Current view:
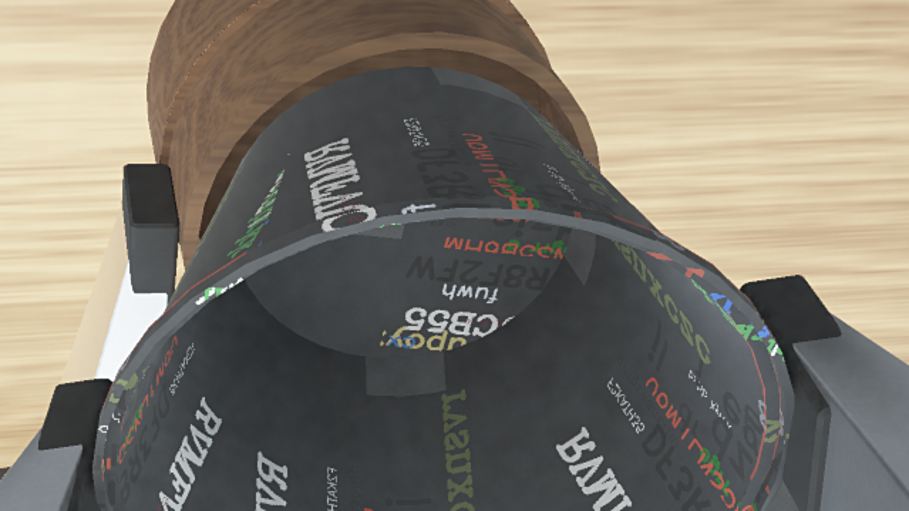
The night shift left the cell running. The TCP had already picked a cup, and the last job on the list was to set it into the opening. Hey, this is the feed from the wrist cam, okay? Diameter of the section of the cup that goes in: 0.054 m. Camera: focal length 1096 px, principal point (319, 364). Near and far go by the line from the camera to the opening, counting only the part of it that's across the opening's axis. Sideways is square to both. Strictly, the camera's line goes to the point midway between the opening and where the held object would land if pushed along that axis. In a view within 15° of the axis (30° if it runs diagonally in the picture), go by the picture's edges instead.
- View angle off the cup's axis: 36 degrees
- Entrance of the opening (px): (396, 235)
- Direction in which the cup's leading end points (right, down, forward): [-0.03, -0.68, 0.74]
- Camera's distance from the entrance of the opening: 18.0 cm
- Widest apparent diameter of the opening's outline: 403 px
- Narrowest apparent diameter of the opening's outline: 316 px
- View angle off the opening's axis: 38 degrees
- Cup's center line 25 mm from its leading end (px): (417, 335)
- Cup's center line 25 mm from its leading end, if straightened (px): (449, 330)

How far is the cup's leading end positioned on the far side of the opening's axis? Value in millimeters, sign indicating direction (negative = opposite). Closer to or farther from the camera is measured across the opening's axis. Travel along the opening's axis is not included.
-6.7

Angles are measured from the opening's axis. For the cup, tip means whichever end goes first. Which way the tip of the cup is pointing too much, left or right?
It points too much to the right.

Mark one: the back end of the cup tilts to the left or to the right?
left
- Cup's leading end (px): (402, 228)
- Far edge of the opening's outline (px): (455, 363)
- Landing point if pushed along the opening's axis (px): (390, 201)
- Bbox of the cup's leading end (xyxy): [226, 66, 578, 358]
